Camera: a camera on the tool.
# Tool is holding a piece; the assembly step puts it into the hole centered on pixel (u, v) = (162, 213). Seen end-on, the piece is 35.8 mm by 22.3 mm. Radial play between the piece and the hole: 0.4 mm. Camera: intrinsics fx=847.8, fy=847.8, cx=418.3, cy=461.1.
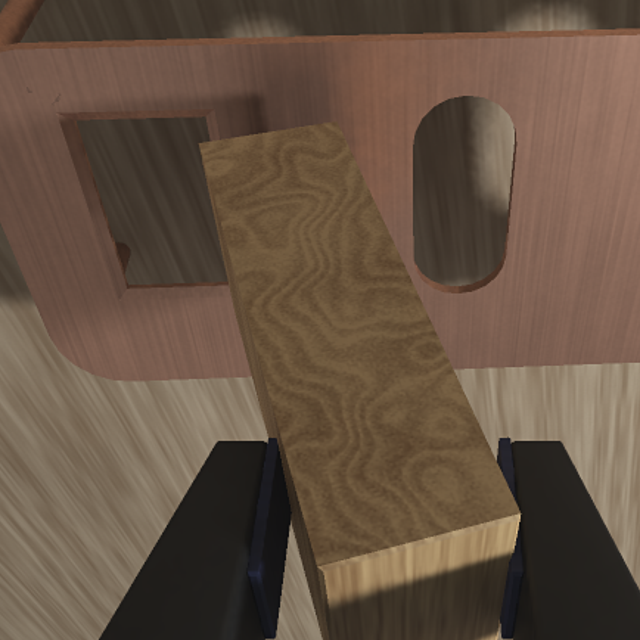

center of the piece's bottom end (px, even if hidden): [281, 224]
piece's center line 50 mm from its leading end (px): [354, 433]
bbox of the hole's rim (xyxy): [71, 120, 238, 292]
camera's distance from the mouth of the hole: 17.6 cm
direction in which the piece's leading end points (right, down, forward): [-0.30, -0.76, 0.58]
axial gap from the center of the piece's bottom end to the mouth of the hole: 14.1 mm
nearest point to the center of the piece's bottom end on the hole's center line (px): [151, 257]
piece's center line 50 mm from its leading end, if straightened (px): [262, 432]
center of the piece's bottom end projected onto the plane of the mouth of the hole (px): [285, 180]

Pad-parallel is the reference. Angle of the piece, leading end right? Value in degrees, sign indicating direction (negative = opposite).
-18

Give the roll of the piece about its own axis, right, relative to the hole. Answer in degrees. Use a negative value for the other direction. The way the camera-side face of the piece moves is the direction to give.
0

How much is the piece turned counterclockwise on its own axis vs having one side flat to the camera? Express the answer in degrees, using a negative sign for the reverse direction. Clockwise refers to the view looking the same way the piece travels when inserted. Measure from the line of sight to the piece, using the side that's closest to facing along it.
-9

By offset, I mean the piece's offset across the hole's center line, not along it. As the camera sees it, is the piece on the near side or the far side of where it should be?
the near side

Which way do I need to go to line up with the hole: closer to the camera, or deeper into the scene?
Deeper into the scene.

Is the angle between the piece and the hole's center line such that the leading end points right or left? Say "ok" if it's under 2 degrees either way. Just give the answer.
left
